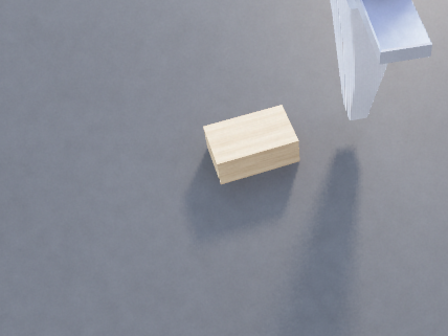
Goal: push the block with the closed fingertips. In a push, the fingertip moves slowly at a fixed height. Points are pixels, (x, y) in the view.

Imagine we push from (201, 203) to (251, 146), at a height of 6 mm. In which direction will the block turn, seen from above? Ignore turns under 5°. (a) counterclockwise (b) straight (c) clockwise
c
